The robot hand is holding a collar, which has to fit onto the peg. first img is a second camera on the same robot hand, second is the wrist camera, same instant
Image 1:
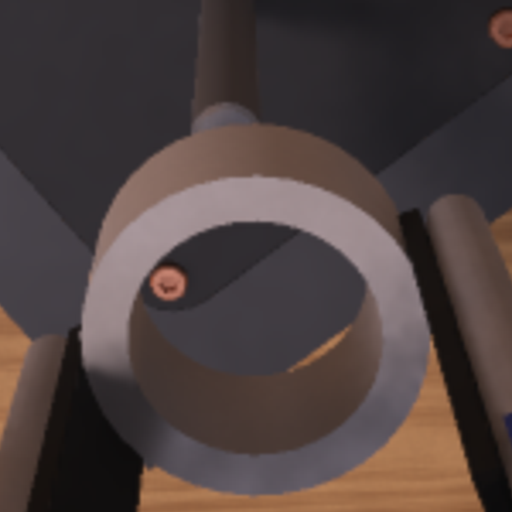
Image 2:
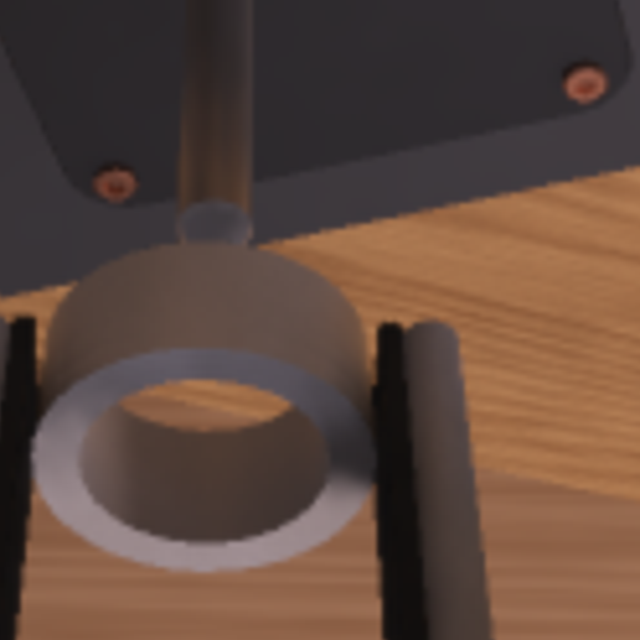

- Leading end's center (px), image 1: (252,271)
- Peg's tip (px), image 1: (226,139)
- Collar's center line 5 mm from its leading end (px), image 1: (253,308)
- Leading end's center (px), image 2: (206,352)
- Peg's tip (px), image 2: (214,232)
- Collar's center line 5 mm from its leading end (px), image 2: (205,414)
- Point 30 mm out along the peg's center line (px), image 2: (208,601)
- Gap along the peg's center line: 1.45 cm
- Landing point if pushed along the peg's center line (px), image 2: (209,193)
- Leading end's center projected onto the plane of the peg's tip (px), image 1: (249,182)
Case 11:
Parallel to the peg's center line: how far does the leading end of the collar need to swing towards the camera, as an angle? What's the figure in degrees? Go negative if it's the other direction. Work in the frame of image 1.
0
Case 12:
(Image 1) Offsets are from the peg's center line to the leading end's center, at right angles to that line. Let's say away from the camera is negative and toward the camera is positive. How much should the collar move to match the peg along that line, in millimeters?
+3.8 mm
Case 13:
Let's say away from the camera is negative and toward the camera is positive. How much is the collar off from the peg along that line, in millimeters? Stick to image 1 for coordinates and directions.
-3.8 mm
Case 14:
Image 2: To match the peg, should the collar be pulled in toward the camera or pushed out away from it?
Pushed out
